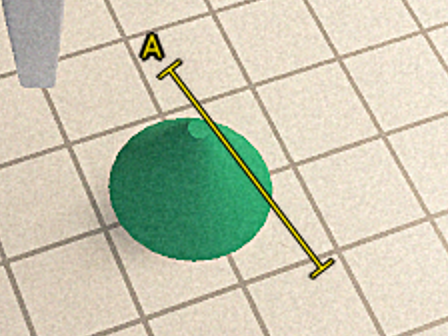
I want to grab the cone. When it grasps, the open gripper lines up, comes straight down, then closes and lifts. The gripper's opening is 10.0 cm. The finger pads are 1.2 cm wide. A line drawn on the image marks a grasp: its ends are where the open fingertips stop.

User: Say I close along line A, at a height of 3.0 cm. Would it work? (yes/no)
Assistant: no
